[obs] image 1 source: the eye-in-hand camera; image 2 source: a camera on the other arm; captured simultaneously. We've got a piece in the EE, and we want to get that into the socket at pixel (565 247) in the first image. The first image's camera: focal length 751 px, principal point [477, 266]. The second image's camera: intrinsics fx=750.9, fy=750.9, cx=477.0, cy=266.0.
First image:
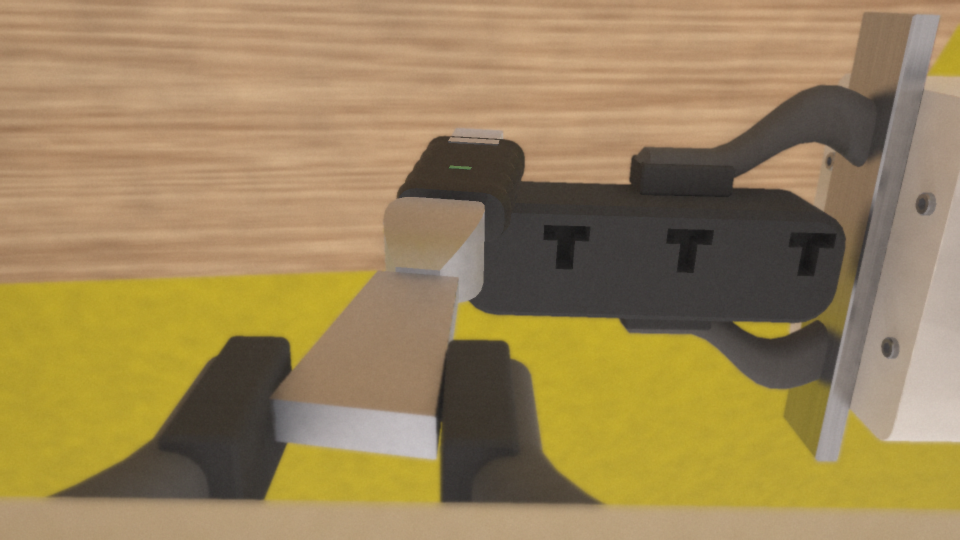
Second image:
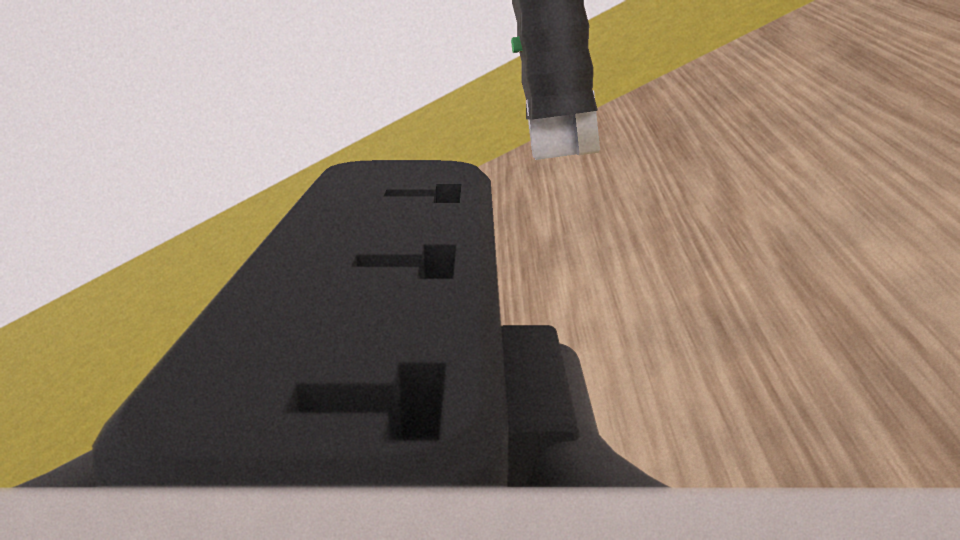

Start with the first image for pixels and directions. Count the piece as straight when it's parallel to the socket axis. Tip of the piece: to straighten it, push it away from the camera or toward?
Away

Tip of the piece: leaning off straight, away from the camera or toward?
Toward

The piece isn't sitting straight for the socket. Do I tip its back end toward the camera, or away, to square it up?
Toward

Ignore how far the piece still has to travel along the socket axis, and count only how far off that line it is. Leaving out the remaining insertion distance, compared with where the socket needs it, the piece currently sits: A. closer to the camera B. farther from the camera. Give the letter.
A

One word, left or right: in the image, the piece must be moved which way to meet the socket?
right

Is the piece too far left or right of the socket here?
left

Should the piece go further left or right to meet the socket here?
right

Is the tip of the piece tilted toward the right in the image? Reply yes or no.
yes

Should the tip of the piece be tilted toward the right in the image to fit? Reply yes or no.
no
